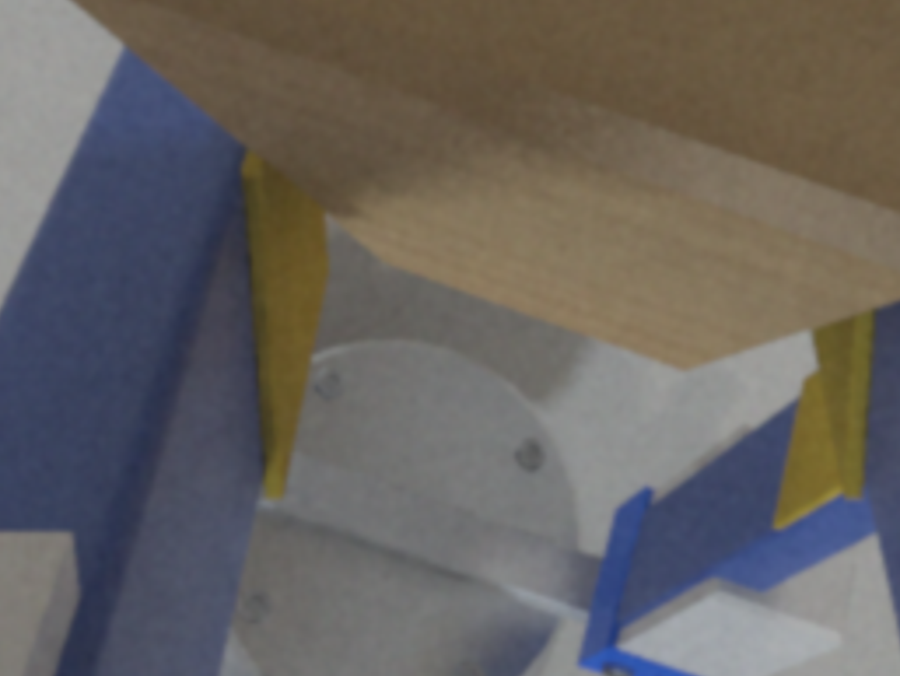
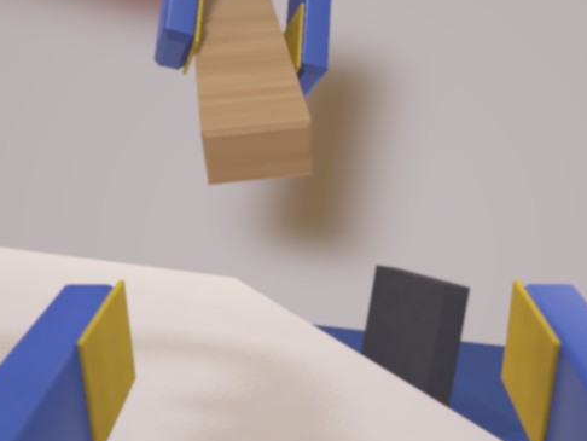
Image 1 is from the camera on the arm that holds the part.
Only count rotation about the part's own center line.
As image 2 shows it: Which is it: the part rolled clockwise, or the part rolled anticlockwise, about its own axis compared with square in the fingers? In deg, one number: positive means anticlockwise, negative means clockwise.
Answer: 20
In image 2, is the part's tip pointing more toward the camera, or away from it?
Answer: toward
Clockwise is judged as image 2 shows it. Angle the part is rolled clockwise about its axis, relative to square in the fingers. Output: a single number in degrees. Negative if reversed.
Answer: -20
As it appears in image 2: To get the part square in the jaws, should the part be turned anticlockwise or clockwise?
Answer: clockwise
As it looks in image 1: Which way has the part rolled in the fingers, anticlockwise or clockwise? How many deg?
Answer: clockwise, 20 degrees
